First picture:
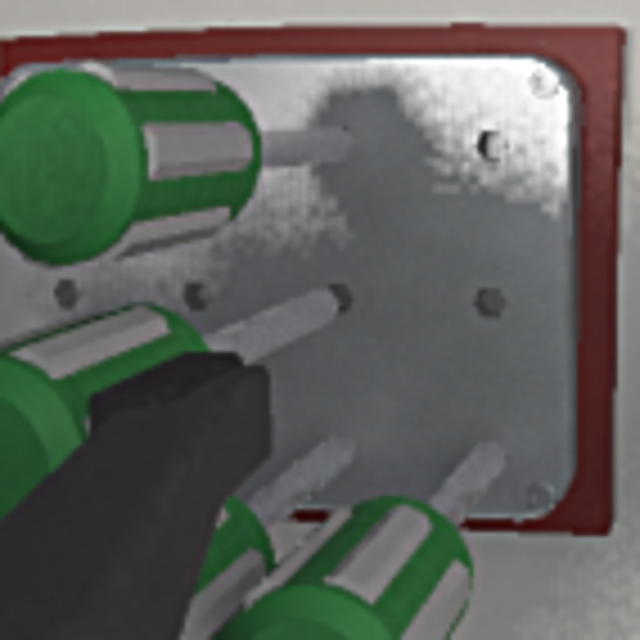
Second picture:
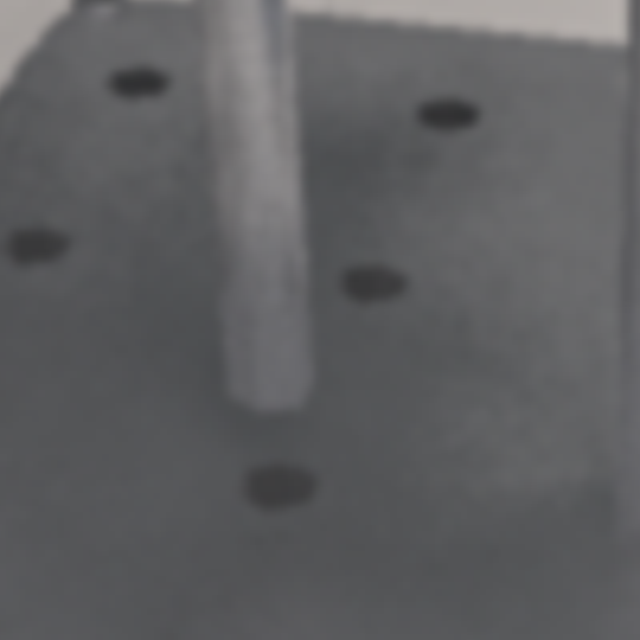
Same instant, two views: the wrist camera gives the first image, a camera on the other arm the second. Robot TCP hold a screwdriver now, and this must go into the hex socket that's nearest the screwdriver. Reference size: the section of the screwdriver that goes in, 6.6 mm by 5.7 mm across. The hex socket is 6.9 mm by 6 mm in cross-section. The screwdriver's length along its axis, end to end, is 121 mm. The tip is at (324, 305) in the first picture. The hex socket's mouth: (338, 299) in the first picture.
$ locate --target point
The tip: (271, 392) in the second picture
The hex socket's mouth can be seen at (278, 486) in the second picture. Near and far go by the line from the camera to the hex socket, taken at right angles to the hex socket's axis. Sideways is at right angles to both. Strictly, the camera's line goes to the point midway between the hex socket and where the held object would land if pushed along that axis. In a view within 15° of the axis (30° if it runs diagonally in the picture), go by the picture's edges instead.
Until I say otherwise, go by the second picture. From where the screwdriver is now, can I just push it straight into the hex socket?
Yes. It's lined up and straight, so slide it straight in.
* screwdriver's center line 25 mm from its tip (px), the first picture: (279, 325)
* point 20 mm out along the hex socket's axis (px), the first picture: (304, 313)
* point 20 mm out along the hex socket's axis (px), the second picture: (262, 263)
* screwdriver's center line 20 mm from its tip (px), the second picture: (253, 157)
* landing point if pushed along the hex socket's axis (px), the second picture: (278, 486)
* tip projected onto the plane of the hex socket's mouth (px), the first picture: (338, 299)
